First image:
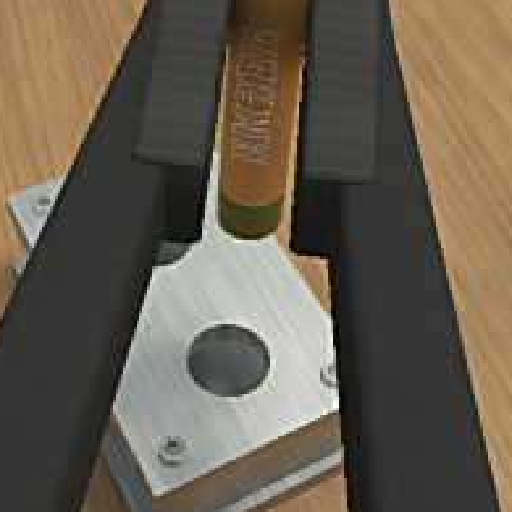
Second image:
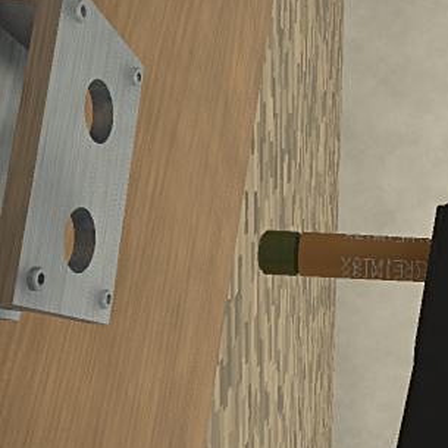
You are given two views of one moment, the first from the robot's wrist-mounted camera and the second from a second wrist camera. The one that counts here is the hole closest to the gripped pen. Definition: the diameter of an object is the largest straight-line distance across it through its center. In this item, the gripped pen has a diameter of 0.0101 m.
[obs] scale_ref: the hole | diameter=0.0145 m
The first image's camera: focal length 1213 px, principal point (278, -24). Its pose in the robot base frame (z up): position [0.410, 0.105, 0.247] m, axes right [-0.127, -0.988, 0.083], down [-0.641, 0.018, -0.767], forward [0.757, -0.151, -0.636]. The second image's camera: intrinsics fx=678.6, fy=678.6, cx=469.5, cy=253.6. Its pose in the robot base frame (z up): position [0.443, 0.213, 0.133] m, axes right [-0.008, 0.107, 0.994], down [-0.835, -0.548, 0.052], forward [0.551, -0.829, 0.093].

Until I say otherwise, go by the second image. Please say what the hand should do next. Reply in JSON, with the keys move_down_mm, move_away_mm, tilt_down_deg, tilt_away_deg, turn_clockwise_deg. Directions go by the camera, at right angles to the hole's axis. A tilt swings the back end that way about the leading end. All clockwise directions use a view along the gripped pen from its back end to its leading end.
{"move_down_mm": -0.5, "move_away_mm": -0.6, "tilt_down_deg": 0, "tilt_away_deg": 0, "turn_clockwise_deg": 0}
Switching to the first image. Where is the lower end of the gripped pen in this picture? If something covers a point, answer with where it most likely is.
(248, 218)
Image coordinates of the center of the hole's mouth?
(228, 359)
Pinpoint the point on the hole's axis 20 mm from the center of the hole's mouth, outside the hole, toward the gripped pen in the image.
(235, 290)
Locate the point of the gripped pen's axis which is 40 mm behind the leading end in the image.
(268, 24)
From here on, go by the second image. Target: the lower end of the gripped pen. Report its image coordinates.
(262, 251)
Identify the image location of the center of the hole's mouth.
(80, 240)
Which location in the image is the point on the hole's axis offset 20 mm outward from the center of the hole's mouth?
(175, 245)
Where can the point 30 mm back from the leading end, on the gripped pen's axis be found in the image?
(396, 258)
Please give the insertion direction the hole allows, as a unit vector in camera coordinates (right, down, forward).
[-0.99, -0.05, -0.09]
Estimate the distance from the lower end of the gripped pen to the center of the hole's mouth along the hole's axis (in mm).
38.4 mm
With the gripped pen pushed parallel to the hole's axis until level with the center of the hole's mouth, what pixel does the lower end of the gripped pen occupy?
(81, 242)
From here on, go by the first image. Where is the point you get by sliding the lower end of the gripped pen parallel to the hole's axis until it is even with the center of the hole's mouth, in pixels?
(233, 360)
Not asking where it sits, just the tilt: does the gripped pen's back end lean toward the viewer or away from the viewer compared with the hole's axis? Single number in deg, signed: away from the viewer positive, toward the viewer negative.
0
